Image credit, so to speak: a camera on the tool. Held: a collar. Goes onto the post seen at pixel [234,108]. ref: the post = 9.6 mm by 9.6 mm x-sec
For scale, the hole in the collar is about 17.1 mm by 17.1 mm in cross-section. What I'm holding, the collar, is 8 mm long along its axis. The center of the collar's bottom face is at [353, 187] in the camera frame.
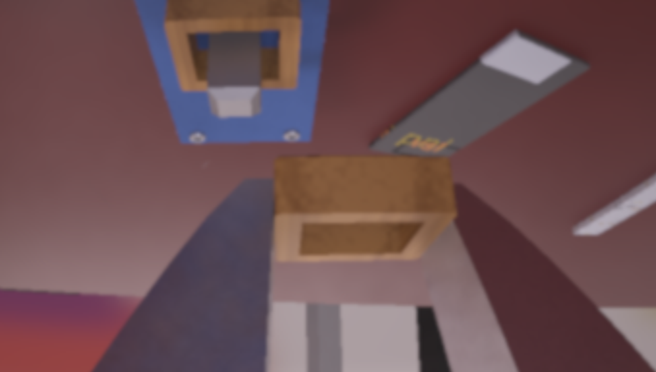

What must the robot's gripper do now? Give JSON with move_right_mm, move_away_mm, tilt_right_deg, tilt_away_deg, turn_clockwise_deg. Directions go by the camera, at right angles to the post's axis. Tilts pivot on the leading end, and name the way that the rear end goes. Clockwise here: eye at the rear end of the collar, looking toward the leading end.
{"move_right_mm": -19.7, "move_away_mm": 10.5, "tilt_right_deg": 0, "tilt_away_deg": 0, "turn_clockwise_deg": 1}

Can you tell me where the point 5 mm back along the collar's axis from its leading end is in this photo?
[355, 218]

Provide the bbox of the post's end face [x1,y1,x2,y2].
[216, 99, 251, 116]

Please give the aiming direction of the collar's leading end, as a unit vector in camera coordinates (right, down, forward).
[-0.01, -0.96, 0.26]

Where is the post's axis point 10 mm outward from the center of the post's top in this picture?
[234, 157]

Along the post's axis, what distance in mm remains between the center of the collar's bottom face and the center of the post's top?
20.6 mm

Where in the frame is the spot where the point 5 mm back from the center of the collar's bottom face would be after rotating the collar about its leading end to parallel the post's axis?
[355, 218]

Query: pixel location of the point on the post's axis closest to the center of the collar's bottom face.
[233, 213]

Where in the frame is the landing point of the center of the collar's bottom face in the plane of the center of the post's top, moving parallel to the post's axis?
[345, 75]
